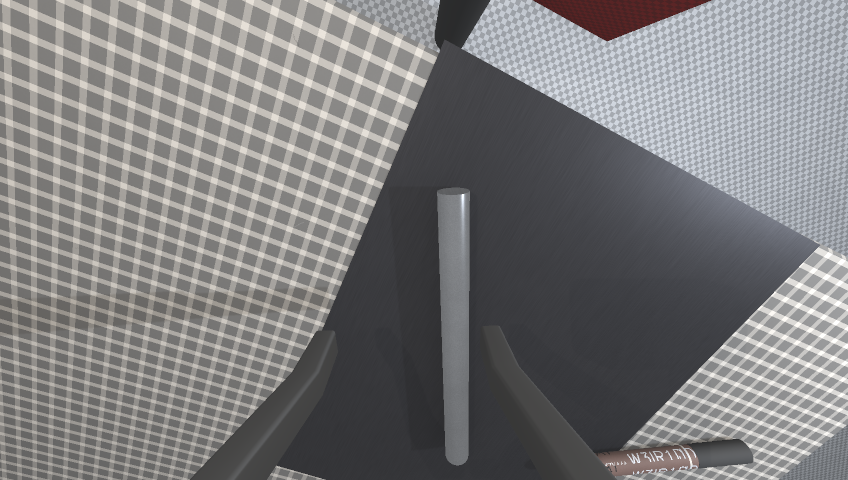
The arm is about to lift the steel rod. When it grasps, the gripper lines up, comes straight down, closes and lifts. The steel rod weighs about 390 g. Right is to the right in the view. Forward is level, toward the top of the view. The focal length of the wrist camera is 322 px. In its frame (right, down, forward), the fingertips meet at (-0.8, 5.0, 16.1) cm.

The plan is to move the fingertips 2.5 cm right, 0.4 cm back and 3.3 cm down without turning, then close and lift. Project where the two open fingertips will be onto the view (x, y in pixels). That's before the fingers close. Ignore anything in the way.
(392, 312) and (512, 308)

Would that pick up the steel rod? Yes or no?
No

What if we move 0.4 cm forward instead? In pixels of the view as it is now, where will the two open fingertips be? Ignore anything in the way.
(335, 335) and (480, 331)

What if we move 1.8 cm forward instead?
(332, 312) and (482, 307)

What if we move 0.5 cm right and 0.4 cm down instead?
(347, 336) and (487, 332)

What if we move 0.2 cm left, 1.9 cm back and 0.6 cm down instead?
(339, 362) and (472, 359)
